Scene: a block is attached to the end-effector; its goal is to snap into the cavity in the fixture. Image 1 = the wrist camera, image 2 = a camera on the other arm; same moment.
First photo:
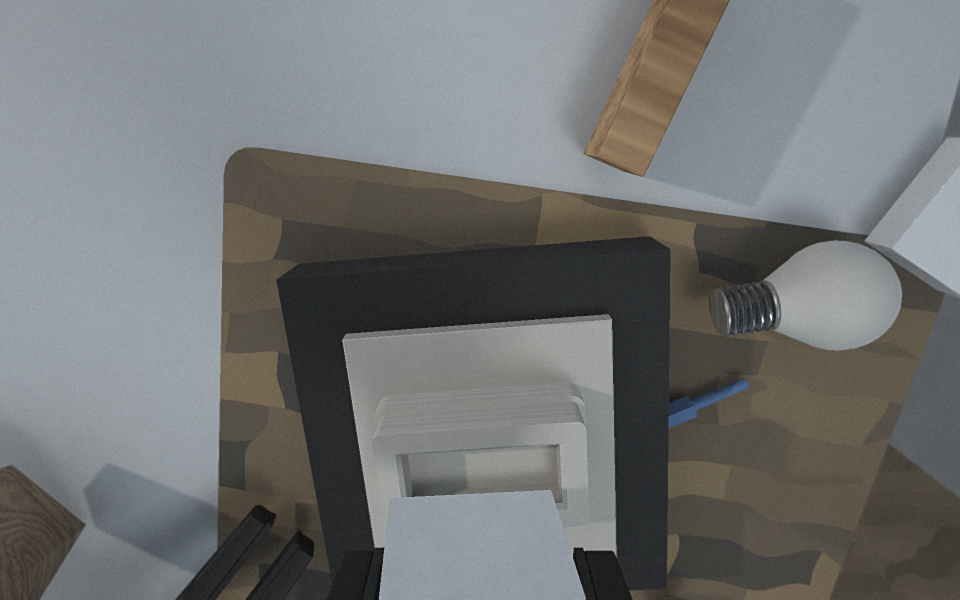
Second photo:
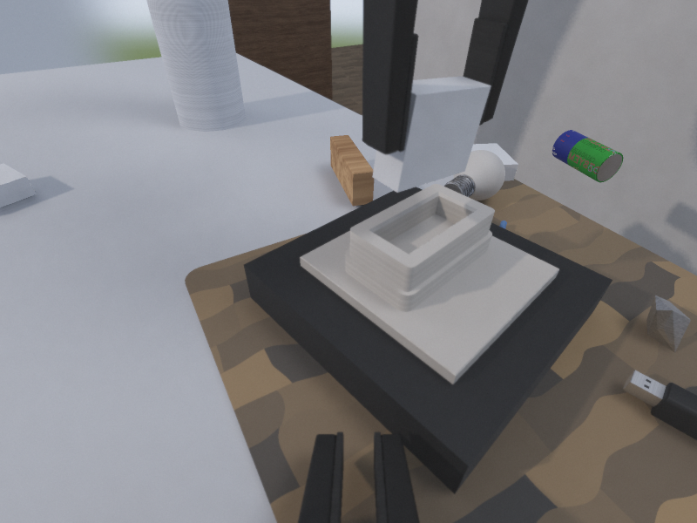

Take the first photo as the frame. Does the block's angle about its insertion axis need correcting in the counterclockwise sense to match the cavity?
Yes.

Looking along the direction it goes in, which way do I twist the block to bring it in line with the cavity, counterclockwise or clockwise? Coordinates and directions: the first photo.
Twist it 5° counterclockwise.

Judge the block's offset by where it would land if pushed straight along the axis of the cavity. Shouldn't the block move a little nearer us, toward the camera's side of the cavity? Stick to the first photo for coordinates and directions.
No

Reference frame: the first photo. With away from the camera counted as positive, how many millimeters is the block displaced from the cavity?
-4 mm

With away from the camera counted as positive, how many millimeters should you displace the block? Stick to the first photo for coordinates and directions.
4 mm

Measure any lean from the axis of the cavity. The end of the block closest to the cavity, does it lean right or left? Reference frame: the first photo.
It leans left.

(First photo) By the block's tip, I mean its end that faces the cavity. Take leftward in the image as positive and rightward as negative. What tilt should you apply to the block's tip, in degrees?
-5°

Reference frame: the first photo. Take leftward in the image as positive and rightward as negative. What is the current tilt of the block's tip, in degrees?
5°

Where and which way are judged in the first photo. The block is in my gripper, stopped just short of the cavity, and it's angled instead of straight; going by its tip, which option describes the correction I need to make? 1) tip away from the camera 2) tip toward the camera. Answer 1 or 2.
1

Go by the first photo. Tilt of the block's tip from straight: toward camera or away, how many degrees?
Toward, 2°

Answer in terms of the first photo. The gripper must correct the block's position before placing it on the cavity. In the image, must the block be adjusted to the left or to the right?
To the right
